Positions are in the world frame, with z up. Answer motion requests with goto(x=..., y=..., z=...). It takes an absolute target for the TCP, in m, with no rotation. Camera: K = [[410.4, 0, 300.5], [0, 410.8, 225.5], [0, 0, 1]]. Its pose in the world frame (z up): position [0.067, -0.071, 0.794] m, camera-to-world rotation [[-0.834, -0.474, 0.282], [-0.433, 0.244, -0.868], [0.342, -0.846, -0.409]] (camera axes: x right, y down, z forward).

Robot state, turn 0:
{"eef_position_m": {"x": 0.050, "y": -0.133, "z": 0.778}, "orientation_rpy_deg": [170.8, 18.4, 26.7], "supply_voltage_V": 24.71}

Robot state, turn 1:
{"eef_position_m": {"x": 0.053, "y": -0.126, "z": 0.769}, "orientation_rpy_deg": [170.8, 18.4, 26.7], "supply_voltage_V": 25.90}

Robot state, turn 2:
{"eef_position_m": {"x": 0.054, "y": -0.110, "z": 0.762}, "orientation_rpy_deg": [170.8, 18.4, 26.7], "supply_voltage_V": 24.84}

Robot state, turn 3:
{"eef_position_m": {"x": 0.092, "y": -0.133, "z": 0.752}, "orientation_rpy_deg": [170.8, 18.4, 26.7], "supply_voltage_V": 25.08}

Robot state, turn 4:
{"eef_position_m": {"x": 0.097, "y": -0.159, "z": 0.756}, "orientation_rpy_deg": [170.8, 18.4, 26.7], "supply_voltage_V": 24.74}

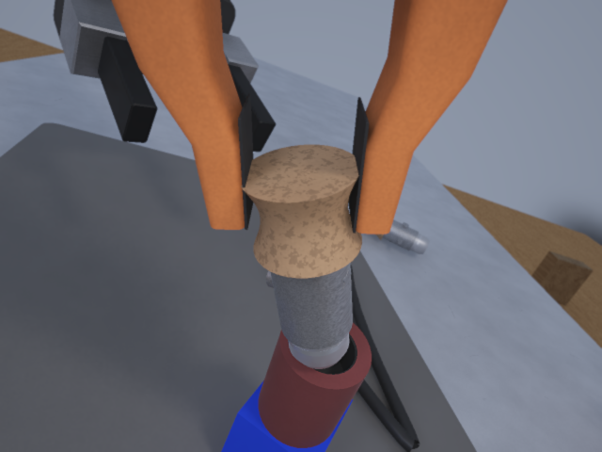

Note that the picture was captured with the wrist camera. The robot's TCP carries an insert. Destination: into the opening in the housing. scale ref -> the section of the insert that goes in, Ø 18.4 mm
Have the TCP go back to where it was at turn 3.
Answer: goto(x=0.092, y=-0.133, z=0.752)
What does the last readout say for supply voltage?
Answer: 24.74 V
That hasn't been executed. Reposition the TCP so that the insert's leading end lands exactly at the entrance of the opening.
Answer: goto(x=0.096, y=-0.164, z=0.754)
